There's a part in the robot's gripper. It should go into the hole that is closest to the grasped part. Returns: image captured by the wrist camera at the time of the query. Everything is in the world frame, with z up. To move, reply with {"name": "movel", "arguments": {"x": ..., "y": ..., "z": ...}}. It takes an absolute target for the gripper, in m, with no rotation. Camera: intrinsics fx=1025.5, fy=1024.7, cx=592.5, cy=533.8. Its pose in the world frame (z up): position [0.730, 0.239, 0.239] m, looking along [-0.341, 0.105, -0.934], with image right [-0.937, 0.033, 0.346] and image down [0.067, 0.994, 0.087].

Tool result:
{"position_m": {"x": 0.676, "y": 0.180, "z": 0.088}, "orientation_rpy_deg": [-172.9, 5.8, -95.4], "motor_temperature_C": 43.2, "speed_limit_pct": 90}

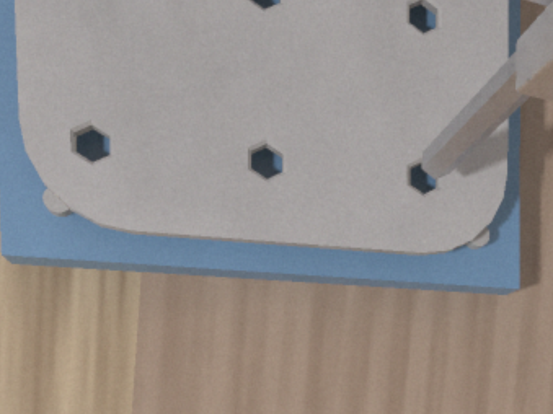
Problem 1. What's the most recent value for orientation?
[-172.9, 5.8, -95.4]

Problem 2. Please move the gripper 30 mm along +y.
{"name": "movel", "arguments": {"x": 0.676, "y": 0.210, "z": 0.088}}
